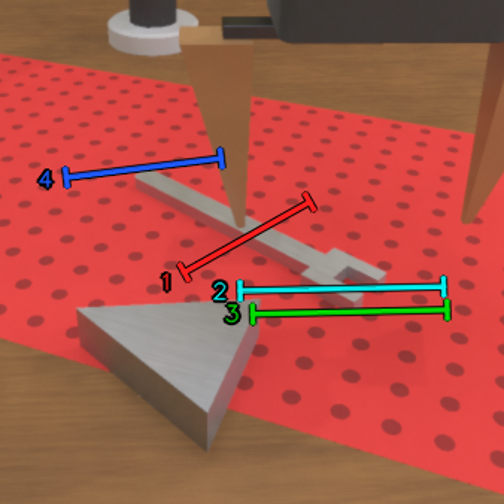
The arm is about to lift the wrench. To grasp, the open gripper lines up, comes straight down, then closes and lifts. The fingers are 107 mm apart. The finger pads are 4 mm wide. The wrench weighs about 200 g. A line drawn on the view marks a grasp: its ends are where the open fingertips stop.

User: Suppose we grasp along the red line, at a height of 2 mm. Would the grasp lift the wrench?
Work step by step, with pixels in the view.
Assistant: Open fingertips: (184, 272) and (309, 202)
Way in: clear.
The fingers overlap it by 6 mm from their tips.
Width at the pads: 14 mm
Once gripped, the pads press on it about 5° from head-on.
Weight: about 200 g
Center of mass: (252, 234), 2 mm horizontally from the middle of where it's gripped
The pads can hold that.
Answer: Yes
